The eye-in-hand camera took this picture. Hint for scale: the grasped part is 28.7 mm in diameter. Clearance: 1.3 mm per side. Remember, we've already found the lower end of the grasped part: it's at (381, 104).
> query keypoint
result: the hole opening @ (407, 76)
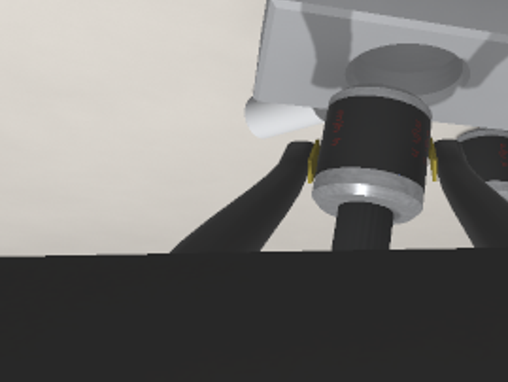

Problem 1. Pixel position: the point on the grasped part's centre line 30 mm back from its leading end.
(366, 210)

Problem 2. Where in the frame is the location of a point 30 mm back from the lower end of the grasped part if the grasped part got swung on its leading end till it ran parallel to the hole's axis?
(379, 210)

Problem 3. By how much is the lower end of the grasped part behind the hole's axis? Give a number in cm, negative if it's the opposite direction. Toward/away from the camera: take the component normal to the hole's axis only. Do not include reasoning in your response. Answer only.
+0.14

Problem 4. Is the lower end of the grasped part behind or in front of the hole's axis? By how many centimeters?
Behind, 0.14 cm

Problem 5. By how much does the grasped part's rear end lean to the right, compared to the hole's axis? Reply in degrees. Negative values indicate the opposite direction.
-7

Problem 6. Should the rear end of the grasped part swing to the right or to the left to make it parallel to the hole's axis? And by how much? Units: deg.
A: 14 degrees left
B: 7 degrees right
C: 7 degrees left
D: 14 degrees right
B

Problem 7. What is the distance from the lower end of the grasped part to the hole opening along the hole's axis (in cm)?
0.82 cm

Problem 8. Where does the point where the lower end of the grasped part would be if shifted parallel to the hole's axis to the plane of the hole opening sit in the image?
(381, 79)

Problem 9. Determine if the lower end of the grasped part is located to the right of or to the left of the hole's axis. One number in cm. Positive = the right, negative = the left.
-0.73

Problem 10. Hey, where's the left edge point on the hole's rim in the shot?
(352, 76)

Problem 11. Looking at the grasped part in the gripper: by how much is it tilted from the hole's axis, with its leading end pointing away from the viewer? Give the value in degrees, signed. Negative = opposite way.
-1

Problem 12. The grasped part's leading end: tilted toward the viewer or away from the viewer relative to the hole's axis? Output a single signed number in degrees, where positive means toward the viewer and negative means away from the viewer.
+1

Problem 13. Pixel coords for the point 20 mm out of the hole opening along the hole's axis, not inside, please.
(408, 142)

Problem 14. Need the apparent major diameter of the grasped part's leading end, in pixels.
89 px

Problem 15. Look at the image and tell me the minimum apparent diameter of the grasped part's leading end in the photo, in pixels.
38 px

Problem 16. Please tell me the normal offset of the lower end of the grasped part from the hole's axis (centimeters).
0.75 cm
